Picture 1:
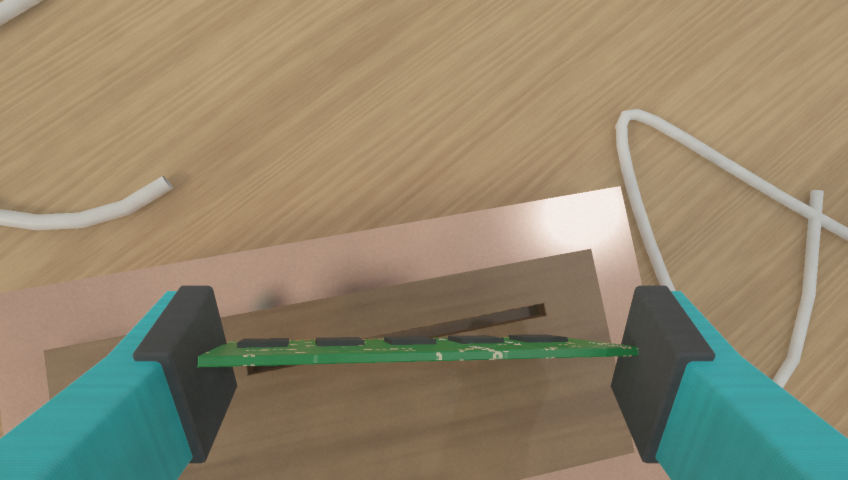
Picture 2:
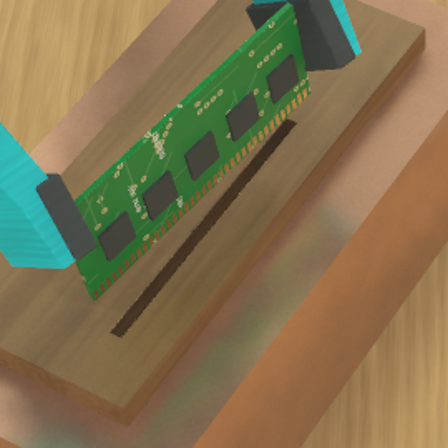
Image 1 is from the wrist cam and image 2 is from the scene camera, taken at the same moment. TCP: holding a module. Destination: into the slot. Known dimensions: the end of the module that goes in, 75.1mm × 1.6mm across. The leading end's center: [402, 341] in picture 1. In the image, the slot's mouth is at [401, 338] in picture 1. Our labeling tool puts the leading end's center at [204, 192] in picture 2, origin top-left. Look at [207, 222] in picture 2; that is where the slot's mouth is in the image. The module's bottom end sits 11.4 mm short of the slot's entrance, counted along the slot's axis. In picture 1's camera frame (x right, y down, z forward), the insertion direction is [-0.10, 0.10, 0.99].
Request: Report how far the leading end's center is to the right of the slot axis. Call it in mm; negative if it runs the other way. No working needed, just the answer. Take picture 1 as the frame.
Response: -0.4

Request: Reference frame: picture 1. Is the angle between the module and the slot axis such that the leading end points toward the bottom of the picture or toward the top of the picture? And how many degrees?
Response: Down, 1°

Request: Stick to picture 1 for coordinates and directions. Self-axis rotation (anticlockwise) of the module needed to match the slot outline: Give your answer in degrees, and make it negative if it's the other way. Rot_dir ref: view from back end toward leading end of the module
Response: 11

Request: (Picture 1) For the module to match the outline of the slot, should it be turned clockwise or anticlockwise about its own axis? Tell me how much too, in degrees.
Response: Anticlockwise, 11°
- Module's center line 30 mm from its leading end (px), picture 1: [434, 353]
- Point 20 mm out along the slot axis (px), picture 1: [406, 346]
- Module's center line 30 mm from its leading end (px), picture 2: [182, 121]
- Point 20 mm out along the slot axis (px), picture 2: [199, 170]
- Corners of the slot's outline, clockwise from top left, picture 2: [286, 118], [296, 122], [121, 337], [110, 331]
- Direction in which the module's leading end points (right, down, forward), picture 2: [0.03, 0.56, 0.83]
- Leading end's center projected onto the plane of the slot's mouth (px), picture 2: [209, 222]
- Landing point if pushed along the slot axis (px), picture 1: [399, 337]
